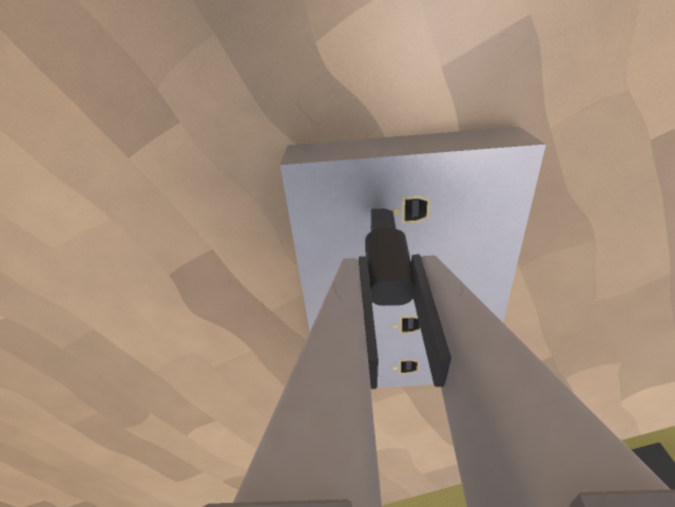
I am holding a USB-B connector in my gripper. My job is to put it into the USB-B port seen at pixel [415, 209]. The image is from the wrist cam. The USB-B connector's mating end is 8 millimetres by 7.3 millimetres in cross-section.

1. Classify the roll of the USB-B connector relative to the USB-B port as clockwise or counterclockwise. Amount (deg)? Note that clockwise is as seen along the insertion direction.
3° clockwise

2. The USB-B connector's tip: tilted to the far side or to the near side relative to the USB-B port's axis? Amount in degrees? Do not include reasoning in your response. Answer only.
9° to the near side

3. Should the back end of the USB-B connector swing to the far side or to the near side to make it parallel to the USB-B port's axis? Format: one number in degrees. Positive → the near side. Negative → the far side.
9

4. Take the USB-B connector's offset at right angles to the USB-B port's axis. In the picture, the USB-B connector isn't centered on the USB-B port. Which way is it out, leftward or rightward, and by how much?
Leftward, 11.8 mm

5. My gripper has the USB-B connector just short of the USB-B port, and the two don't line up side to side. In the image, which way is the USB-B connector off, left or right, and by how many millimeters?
Left, 11.8 mm

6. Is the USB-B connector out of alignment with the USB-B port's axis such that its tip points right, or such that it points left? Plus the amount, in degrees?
3° right

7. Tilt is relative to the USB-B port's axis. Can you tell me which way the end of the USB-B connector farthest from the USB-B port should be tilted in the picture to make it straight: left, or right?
Right

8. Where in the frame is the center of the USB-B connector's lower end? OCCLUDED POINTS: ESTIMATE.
[381, 217]

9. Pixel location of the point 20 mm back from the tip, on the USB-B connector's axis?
[387, 259]

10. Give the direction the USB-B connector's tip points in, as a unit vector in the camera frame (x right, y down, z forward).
[-0.01, -0.71, 0.71]

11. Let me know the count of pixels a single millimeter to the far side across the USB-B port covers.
2.5

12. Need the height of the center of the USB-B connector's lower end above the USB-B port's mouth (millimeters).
5.3

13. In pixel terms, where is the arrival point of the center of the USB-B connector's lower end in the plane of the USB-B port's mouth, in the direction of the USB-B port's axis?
[380, 210]
